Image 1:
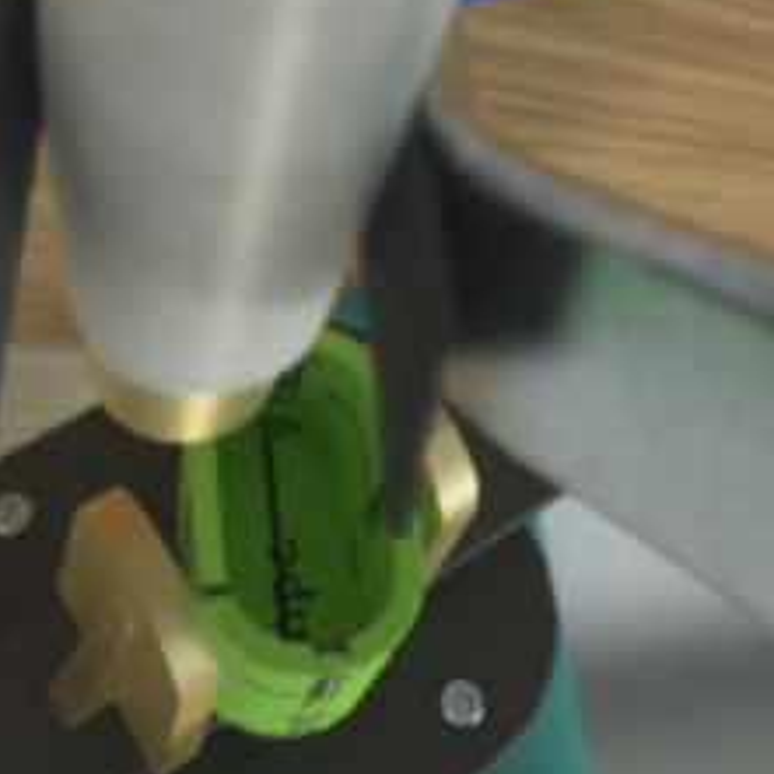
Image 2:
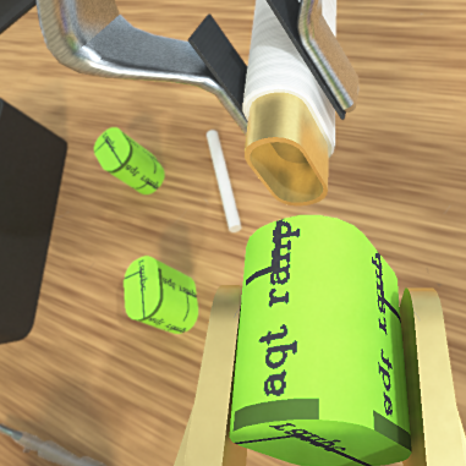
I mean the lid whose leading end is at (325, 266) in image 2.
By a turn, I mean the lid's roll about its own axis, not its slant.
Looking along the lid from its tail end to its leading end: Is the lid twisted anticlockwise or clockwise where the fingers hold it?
Anticlockwise

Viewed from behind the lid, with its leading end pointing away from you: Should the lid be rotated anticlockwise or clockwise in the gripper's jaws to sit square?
Clockwise

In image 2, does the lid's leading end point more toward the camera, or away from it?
Away

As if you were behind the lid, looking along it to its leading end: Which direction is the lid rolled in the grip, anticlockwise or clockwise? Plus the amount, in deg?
27 degrees anticlockwise
